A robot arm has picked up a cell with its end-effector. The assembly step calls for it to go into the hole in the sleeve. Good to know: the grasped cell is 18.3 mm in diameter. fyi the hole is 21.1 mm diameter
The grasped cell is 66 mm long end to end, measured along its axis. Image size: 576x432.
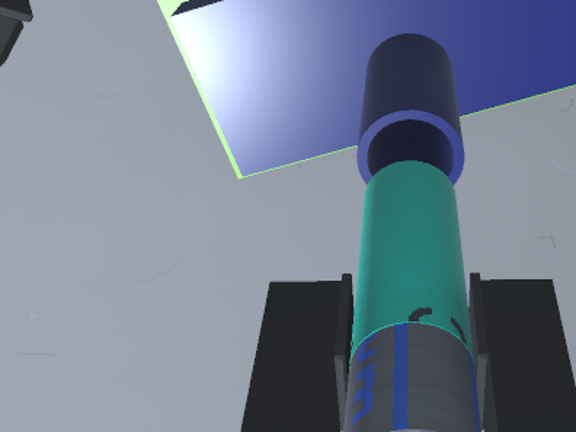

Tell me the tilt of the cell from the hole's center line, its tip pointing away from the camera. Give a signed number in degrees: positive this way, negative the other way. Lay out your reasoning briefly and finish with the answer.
Tip at (410, 199)
50 mm back along its center line: (412, 392)
If it were straight, that would be at (412, 389)
The difference has a component of 2.8 px further from the camera
At about 5.38 px/mm, that's 2.8 / 5.38 = 0.5 mm
Its rear end leans asin(0.5 / 50) = 1° that way, so its tip points nearer to the camera
=> -1

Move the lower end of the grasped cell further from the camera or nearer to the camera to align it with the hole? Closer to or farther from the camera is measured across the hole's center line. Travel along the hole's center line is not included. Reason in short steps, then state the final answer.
Tip at (410, 199), hole at (410, 158)
Gap along the axis ≈ 32.6 mm
Pushed straight in, it lands at (409, 125)
Its miss has a component of 32.9 px nearer to the camera
Scale that way ≈ 3.71 px/mm
Offset = 32.9 / 3.71 = 8.9 mm
=> further
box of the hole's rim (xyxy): [367, 119, 454, 195]
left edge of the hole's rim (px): (367, 159)
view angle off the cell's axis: 33°
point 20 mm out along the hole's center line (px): (411, 203)
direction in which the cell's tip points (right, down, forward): [0.00, -0.41, 0.91]
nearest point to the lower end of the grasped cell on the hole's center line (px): (411, 237)
